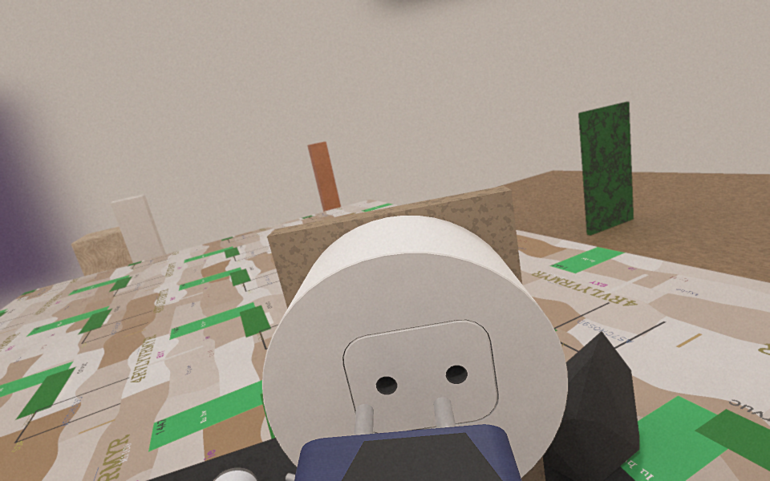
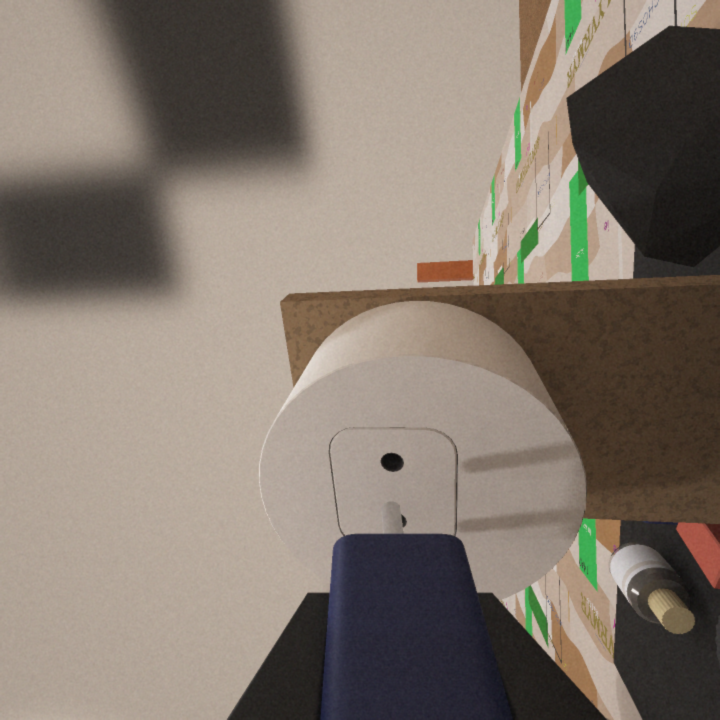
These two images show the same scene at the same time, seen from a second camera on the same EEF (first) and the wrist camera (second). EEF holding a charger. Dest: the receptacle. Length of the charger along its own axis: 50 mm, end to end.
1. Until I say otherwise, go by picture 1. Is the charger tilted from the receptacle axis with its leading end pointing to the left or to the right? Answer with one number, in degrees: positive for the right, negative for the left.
-1

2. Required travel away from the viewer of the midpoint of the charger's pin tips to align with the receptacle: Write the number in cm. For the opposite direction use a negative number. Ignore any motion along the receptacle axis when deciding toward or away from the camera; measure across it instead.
0.00

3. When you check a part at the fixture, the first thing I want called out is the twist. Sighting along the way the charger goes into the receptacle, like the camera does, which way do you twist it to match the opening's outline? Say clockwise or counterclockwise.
counterclockwise

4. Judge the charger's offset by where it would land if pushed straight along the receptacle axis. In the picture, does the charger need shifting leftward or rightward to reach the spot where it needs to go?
It needs shifting rightward.

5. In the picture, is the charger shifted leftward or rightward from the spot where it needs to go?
It's shifted leftward.

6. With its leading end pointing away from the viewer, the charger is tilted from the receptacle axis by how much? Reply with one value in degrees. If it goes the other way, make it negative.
-8

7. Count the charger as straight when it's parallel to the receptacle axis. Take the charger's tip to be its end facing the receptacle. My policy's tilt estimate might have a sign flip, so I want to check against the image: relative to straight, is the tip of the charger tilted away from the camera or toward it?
The tip is tilted toward the camera.
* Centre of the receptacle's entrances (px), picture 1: (421, 380)
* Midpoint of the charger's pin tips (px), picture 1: (403, 405)
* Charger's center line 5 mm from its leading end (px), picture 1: (404, 422)
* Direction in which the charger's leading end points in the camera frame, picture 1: [0.00, -0.40, 0.92]
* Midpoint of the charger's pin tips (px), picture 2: (389, 537)
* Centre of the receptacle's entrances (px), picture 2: (394, 492)
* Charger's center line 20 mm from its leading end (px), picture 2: (396, 617)
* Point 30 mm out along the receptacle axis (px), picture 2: (383, 599)
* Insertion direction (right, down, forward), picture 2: [0.14, -0.41, 0.90]
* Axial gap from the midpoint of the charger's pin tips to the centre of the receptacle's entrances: 1.01 cm
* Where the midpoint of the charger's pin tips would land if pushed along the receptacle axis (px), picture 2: (392, 507)
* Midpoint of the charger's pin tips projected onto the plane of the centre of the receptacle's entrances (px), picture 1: (402, 381)

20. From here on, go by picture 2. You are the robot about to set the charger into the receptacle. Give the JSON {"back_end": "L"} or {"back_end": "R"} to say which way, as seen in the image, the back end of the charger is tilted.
{"back_end": "R"}

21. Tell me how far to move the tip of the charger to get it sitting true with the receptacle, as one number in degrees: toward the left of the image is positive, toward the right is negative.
-8°
